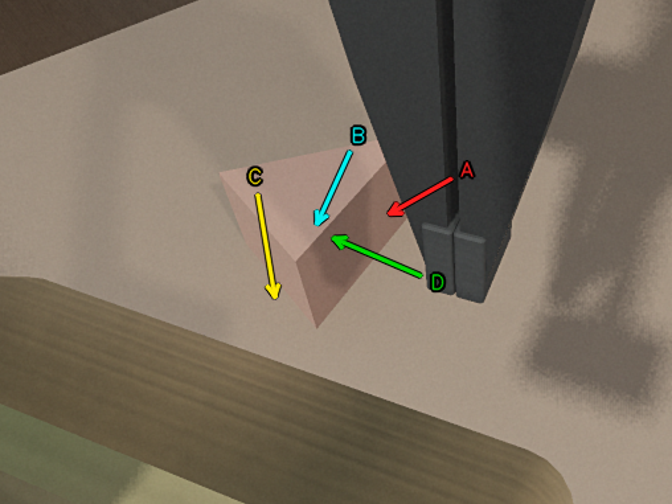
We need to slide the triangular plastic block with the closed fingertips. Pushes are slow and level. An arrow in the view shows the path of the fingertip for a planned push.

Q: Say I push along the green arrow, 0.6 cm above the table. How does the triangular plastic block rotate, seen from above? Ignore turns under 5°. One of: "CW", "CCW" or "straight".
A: CCW

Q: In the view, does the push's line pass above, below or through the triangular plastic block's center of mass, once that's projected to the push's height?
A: Above it

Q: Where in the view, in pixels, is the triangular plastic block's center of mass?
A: (320, 222)

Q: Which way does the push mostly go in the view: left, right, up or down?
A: left

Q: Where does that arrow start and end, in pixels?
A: From (420, 275) to (334, 238)
